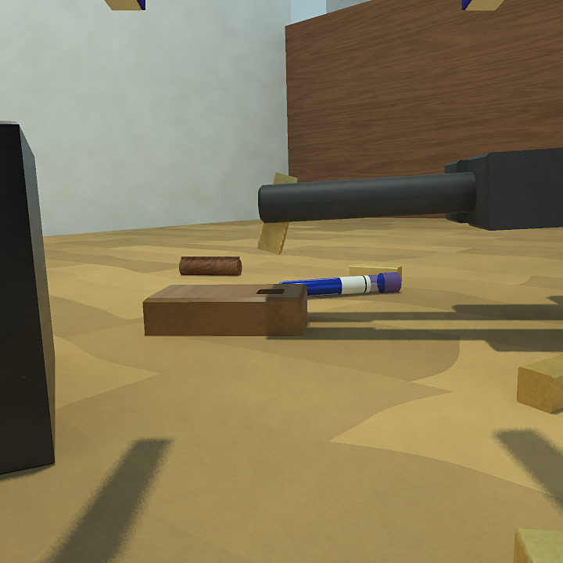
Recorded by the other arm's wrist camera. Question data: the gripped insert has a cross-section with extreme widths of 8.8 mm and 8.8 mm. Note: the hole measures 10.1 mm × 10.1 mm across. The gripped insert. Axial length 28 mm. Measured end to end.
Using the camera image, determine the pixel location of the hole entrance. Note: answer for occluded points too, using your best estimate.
(270, 291)

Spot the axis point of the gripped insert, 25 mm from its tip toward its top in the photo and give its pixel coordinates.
(285, 184)

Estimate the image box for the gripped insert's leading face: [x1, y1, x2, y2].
[256, 246, 282, 254]

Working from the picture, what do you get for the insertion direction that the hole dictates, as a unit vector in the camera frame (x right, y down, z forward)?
[0.03, 0.99, 0.17]

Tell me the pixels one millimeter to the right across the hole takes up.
2.6

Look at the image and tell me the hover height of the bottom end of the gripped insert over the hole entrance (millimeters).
16 mm

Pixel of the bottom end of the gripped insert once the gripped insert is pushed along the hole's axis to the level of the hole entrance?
(270, 292)

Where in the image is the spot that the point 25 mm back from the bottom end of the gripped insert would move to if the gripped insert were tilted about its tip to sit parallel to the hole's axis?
(267, 182)

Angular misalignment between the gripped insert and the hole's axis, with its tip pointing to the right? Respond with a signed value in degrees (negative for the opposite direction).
-16

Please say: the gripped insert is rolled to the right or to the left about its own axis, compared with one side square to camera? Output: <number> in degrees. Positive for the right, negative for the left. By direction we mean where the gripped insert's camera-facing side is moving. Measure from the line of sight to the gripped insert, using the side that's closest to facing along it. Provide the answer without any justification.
-6

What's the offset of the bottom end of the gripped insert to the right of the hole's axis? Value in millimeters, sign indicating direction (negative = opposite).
0

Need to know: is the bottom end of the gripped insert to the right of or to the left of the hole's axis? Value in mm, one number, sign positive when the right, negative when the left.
0
